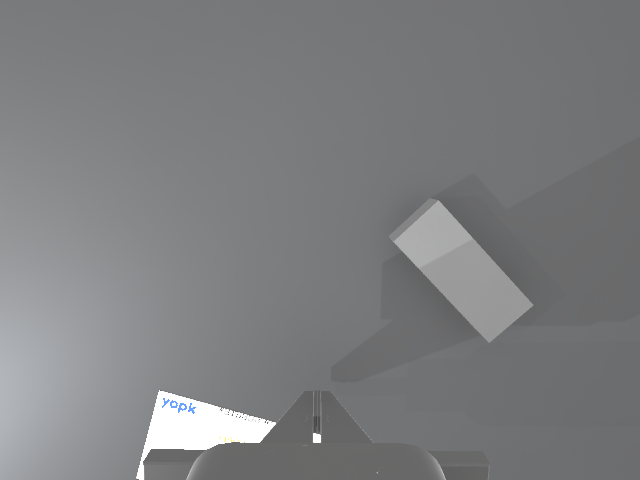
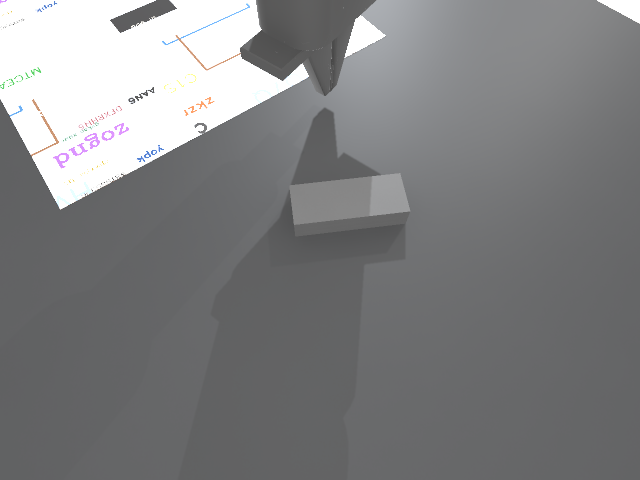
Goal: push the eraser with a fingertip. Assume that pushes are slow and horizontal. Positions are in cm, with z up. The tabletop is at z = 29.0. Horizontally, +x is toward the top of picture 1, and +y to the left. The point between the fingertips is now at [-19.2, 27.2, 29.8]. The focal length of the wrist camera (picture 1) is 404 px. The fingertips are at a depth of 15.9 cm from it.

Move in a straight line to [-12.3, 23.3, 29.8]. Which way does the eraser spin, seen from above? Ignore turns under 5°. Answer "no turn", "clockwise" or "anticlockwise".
clockwise

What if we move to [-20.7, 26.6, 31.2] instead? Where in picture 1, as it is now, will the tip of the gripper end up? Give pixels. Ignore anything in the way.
[333, 458]

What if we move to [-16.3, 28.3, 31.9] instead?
[284, 352]
